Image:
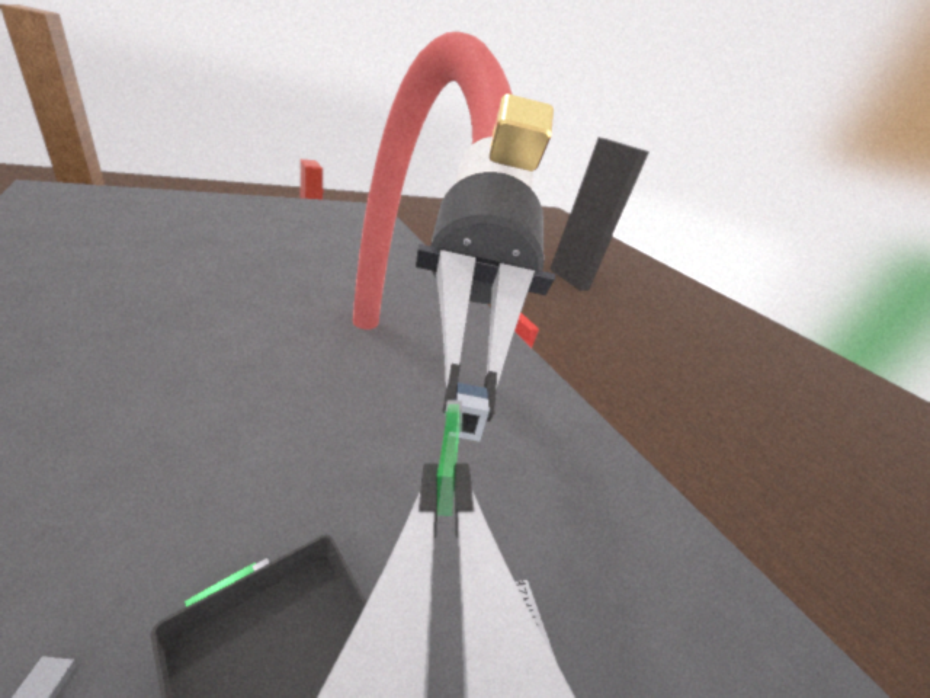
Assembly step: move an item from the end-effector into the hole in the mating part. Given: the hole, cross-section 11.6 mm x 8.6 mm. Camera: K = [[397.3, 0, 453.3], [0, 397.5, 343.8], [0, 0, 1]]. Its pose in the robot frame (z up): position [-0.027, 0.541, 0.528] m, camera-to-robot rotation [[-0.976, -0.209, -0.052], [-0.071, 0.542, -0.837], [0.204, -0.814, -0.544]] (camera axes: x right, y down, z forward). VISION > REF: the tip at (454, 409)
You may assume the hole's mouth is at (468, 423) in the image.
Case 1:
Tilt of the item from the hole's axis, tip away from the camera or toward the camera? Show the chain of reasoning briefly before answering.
If it were straight, the item would be seen about 34° from end-on
It's seen about 26° from end-on
Its tail end leans 34 - 26 = 8° toward the camera, so its tip points away from the camera
Answer: Away
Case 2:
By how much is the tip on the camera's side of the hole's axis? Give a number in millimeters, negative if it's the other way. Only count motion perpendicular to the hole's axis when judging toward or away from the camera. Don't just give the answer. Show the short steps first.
Tip at (454, 409), hole at (468, 423)
Gap along the axis ≈ 4.1 mm
Pushed straight in, it lands at (454, 405)
Its miss has a component of 18.0 px toward the camera
Scale that way ≈ 1.67 px/mm
Offset = 18.0 / 1.67 = 10.8 mm
Answer: 10.8
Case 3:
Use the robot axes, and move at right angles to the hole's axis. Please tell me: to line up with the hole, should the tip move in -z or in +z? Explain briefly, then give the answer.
Move right ≈ 7.1 mm, along [-0.98, -0.04, 0.21]
Move away from the camera ≈ 10.8 mm, along [-0.21, 0.15, -0.97]
z: 7.1 × 0.21 + 10.8 × -0.97 = -9.0 mm
Answer: -z
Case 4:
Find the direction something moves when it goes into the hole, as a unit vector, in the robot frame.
[0.01, -0.99, -0.15]
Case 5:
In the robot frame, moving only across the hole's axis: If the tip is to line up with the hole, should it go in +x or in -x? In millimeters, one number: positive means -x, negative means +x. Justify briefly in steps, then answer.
Move right ≈ 7.1 mm, along [-0.98, -0.04, 0.21]
Move away from the camera ≈ 10.8 mm, along [-0.21, 0.15, -0.97]
x: 7.1 × -0.98 + 10.8 × -0.21 = -9.2 mm
Answer: 9.2
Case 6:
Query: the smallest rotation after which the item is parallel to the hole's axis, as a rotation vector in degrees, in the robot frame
[-7, -1, 3]
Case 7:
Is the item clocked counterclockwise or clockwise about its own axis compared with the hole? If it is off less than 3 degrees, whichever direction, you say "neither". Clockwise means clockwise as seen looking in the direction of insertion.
Counterclockwise
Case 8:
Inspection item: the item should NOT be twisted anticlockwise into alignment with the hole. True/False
True
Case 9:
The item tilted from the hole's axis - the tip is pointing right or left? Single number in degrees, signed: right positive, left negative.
2
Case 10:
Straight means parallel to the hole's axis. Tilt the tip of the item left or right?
Left
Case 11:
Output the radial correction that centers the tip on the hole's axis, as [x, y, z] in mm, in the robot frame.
[-9.2, 1.3, -8.9]
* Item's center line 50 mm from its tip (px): (447, 469)
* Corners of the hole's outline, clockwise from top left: (463, 412), (479, 415), (474, 434), (458, 431)
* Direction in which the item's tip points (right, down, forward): [0.05, -0.28, 0.96]
